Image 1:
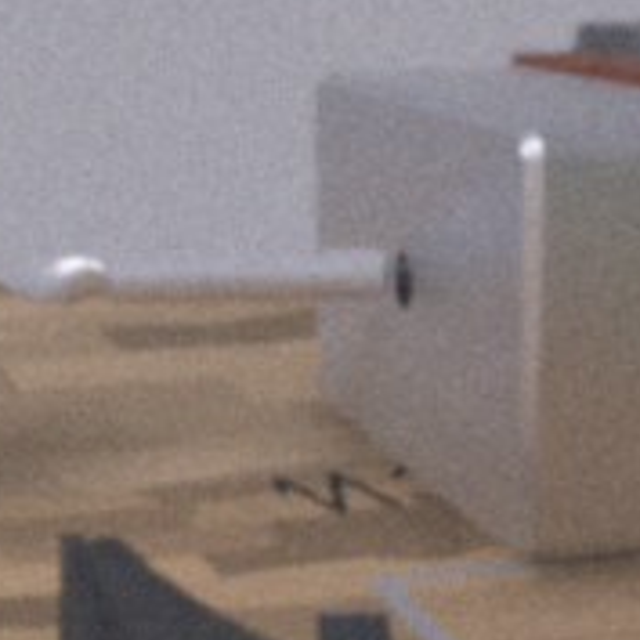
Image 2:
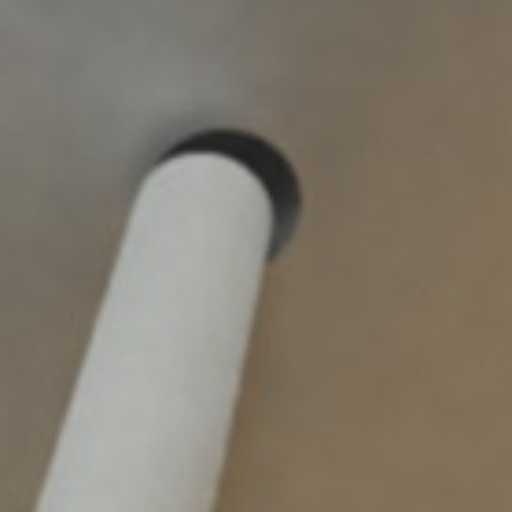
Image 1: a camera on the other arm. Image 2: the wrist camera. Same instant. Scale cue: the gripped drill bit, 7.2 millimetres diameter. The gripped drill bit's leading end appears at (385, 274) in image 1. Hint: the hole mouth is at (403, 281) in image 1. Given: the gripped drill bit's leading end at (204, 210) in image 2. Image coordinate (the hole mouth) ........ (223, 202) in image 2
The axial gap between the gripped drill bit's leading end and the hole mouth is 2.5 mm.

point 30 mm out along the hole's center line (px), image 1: (199, 293)
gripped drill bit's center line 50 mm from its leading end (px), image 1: (35, 281)
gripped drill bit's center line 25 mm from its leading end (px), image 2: (144, 440)
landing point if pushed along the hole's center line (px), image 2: (203, 196)
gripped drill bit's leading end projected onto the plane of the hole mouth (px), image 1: (401, 273)

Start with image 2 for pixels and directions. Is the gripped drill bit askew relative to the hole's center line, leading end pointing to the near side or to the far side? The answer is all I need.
near side

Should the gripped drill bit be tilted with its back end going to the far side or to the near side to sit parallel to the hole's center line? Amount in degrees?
near side, 5 degrees

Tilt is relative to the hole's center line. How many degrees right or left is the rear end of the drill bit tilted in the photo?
9° left.

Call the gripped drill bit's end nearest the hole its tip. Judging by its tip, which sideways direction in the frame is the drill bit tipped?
Right

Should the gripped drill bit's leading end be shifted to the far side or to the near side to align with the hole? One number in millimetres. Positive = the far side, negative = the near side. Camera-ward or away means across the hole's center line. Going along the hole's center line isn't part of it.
0
